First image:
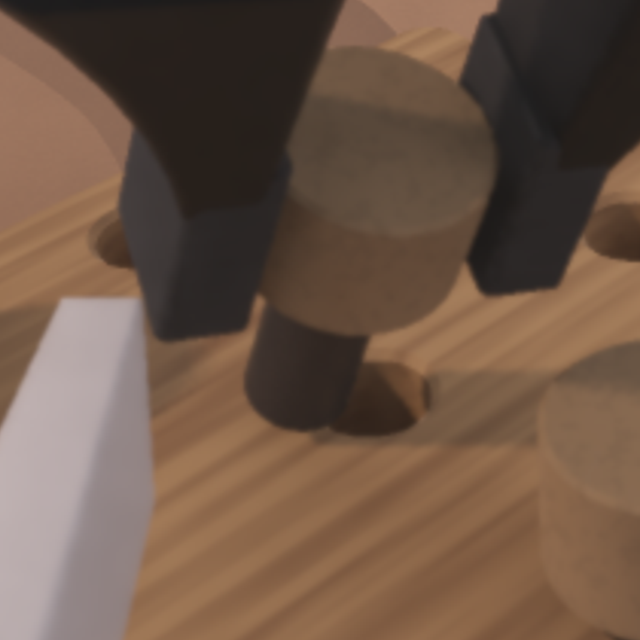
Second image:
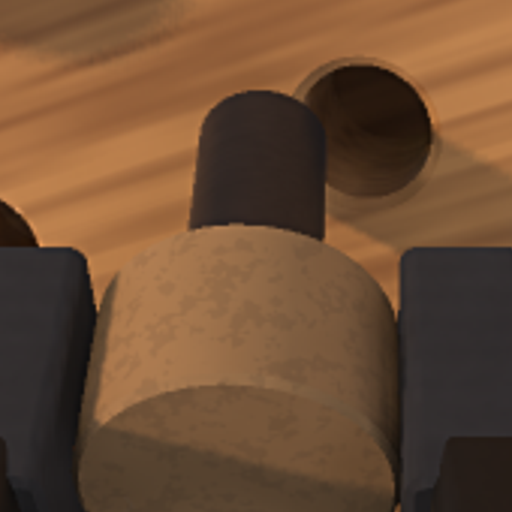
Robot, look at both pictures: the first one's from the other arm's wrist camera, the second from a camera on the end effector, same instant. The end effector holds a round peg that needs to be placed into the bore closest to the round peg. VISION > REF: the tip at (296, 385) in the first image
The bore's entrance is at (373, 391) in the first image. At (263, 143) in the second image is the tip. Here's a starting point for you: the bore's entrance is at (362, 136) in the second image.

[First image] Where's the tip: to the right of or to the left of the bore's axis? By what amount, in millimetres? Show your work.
Tip at (296, 385), bore at (373, 391)
Gap along the axis ≈ 3.4 mm
Pushed straight in, it lands at (299, 413)
Its miss has a component of 75.4 px to the left
Scale that way ≈ 10.43 px/mm
Offset = 75.4 / 10.43 = 7.2 mm
Answer: Left, 7.2 mm
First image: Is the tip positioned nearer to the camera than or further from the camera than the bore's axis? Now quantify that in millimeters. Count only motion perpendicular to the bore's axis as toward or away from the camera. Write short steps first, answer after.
The first image: tip at (296, 385), bore at (373, 391)
The second image: tip at (263, 143), bore at (362, 136)
Let g be the gap along the axis, d the offset away from the first image's camera, and s the offset to the right in the first image
s ≈ -7.2 mm
In the first image it looks 1.1 mm out along the axis: 0.77 g + 0.64 d + 0.02 s = 1.1
In the second image it looks 4.4 mm out along the axis: 0.36 g - 0.92 d - 0.18 s = 4.4
Solving: g = 3.3 mm, d = -2.1 mm
Answer: Nearer, 2.1 mm
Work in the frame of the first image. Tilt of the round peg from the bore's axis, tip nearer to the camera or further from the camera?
Further
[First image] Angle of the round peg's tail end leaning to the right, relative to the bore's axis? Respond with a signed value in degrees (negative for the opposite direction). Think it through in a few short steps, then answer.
Tip at (296, 385)
30 mm back along its center line: (363, 177)
If it were straight, that would be at (271, 116)
The difference has a component of 86.6 px to the right
At about 11.54 px/mm, that's 86.6 / 11.54 = 7.5 mm
Its tail end leans asin(7.5 / 30) = 14° that way, so its tip points to the left
Answer: 14
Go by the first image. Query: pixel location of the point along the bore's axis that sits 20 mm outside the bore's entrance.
(360, 220)
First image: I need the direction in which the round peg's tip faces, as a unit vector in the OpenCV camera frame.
[-0.24, 0.75, 0.62]
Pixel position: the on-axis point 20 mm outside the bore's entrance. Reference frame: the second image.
(312, 227)
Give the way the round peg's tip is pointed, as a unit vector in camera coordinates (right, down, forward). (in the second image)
[0.00, -0.75, 0.66]
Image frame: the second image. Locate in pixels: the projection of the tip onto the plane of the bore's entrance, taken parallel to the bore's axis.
(272, 130)
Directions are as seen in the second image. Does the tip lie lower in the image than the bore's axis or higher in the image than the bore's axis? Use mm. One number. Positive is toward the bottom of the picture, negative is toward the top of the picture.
-0.1
